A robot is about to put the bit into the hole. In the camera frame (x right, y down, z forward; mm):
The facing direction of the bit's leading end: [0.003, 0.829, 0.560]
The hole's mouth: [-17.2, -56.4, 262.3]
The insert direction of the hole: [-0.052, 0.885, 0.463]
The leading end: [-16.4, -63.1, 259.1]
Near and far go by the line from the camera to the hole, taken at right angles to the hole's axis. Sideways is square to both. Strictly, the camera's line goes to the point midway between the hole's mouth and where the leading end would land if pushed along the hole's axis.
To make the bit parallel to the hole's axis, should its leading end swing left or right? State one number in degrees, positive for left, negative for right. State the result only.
3

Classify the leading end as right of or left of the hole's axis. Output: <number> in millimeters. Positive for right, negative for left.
0.4

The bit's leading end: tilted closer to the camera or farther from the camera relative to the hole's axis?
Farther
